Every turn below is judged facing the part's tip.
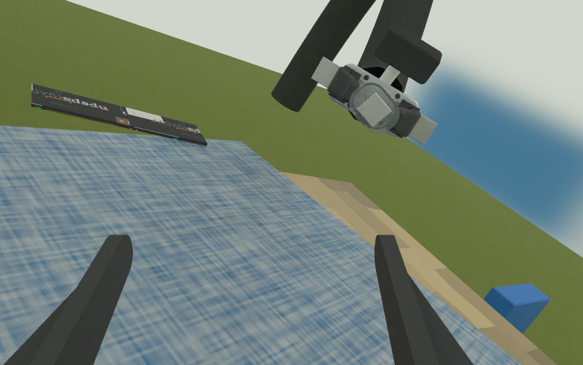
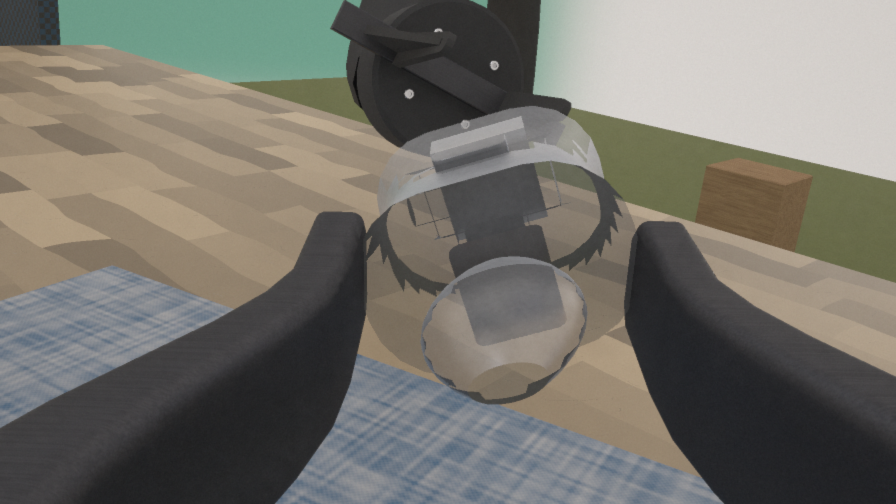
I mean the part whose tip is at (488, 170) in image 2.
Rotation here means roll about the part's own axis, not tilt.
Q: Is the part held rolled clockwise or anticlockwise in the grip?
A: clockwise
